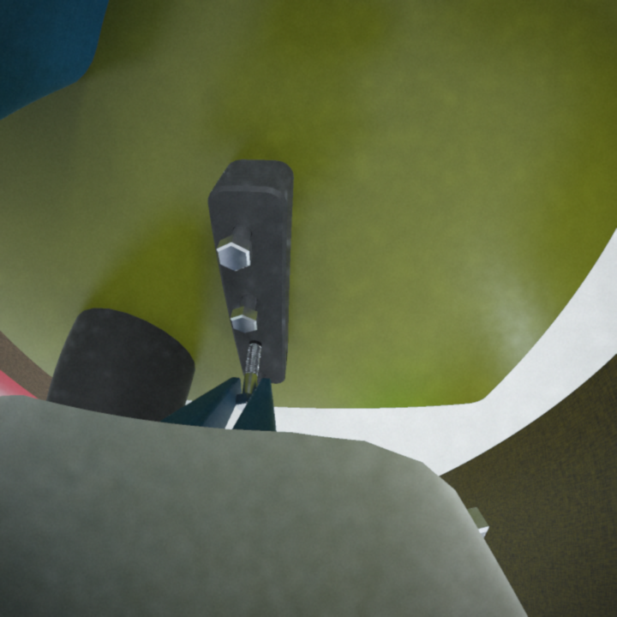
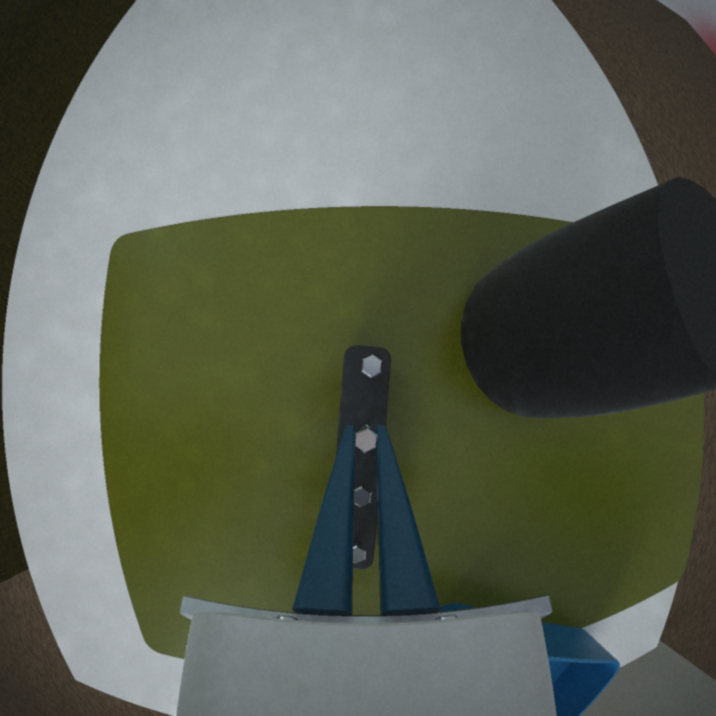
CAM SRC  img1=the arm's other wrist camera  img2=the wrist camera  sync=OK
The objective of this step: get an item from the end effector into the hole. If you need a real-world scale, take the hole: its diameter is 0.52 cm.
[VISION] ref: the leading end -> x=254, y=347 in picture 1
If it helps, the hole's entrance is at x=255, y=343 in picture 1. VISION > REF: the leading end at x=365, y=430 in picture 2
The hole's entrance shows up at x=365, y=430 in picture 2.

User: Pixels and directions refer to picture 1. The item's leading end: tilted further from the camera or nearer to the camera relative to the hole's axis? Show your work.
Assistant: If it were straight, the item would be seen about 59° from end-on
It's seen about 56° from end-on
Its tail end leans 59 - 56 = 3° nearer to the camera, so its leading end points further from the camera
Final answer: further
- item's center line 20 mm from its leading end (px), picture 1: x=248, y=393
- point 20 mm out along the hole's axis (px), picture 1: x=247, y=390
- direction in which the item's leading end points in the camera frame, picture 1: [0.00, -0.76, 0.65]
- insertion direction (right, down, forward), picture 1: [0.04, -0.78, 0.62]
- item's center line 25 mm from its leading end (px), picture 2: x=365, y=440
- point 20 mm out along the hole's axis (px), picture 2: x=367, y=435
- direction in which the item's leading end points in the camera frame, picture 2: [0.00, 0.04, 1.00]
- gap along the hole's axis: 1.4 mm
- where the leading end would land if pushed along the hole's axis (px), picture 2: x=365, y=430
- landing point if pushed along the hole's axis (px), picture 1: x=255, y=344
